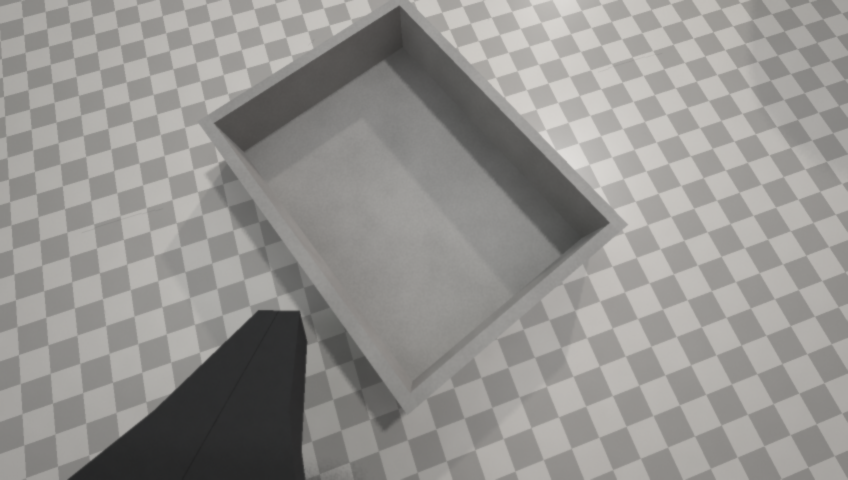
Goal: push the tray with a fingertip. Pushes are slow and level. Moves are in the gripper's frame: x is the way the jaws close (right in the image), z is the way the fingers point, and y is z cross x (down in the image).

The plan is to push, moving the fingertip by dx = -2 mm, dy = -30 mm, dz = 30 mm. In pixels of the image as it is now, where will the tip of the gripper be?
[291, 197]

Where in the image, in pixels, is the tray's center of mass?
[406, 189]

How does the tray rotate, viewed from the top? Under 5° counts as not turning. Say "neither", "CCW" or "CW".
CW
